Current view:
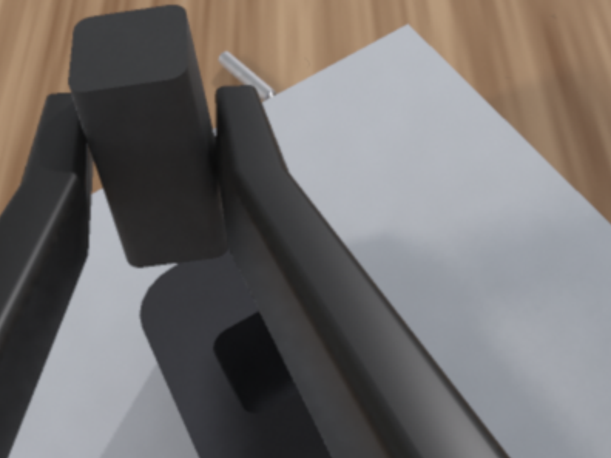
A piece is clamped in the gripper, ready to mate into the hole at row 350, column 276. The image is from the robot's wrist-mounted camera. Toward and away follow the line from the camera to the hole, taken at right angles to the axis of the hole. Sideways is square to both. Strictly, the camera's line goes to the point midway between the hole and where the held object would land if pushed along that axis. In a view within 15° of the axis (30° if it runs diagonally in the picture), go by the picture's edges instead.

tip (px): (177, 223)
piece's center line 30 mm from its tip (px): (139, 84)
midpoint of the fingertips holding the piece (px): (153, 129)
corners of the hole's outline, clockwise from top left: (207, 339), (302, 286), (350, 362), (247, 421)
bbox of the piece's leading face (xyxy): [125, 179, 230, 270]
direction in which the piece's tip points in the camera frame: [0.16, 0.74, 0.65]
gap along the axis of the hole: 22.1 mm
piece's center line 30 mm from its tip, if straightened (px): (105, 89)
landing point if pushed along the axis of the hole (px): (222, 305)
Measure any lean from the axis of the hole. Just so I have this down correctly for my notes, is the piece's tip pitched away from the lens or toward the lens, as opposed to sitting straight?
Away
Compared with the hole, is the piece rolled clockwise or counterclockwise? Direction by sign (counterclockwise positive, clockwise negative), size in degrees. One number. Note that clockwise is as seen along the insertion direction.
-20
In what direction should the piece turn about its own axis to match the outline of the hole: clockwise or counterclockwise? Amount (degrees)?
counterclockwise, 20°
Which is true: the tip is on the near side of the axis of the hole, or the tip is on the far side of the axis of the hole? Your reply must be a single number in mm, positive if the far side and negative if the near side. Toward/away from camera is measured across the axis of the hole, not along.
14.1
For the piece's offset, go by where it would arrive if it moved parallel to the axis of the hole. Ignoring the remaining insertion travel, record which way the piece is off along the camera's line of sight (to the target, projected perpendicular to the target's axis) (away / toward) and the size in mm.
Away, 14.1 mm
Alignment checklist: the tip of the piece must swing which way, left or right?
right
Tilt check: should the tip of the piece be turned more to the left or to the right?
right
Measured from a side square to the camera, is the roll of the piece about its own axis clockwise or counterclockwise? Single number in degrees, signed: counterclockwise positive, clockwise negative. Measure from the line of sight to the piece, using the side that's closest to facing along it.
-11
